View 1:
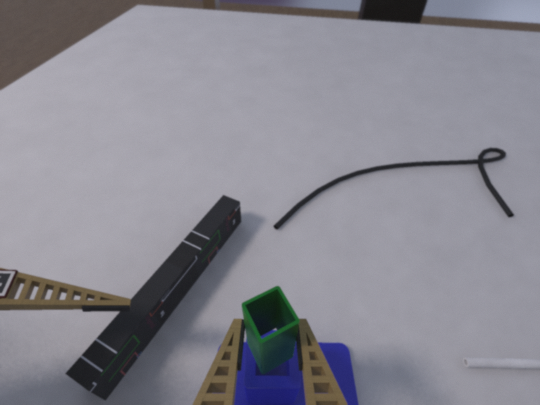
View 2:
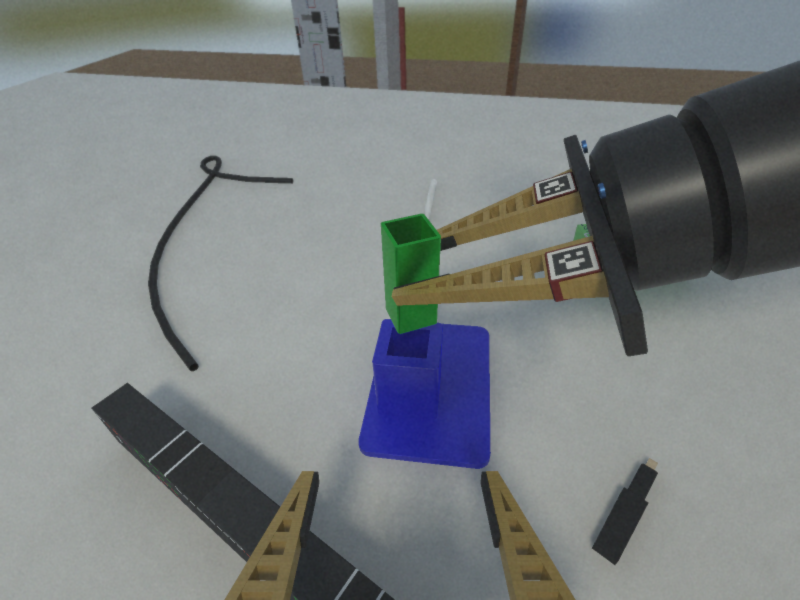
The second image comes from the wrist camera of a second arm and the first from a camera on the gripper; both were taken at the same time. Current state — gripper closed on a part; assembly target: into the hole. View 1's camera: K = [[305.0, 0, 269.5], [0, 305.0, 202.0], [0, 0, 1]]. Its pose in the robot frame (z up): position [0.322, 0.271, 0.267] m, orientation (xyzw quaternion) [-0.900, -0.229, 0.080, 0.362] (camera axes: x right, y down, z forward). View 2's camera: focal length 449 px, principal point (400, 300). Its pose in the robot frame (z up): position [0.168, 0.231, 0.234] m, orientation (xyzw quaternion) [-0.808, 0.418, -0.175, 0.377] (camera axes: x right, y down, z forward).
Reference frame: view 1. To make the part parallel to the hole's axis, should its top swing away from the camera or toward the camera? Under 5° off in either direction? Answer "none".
none
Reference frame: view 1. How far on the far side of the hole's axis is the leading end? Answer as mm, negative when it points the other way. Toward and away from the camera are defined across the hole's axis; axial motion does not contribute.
-2
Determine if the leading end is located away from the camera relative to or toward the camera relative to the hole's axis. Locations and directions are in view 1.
Toward
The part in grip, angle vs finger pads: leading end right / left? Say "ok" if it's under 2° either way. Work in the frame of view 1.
ok
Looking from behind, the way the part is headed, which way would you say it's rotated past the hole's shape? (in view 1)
Counterclockwise.
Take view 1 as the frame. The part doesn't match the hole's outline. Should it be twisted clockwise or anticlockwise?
clockwise
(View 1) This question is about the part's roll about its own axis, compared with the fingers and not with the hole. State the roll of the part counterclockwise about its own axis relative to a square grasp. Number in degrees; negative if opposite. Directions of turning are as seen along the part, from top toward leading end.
28
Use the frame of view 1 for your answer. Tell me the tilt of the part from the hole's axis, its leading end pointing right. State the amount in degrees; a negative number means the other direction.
1
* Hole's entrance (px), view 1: (272, 357)
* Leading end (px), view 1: (270, 348)
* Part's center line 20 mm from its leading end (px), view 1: (270, 335)
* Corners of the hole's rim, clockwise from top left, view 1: (256, 340), (288, 340), (289, 375), (255, 375)
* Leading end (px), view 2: (410, 315)
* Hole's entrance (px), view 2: (408, 342)
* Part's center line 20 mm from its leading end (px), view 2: (410, 283)
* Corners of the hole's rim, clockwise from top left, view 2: (392, 327), (430, 330), (426, 358), (386, 355)
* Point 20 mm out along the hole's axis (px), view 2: (408, 314)
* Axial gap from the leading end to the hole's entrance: 21 mm
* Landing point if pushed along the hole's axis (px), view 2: (411, 345)
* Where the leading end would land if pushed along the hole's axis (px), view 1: (269, 360)
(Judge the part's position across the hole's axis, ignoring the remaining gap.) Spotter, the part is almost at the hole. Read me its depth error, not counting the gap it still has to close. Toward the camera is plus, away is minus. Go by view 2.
+2 mm
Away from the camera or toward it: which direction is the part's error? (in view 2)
Toward the camera.
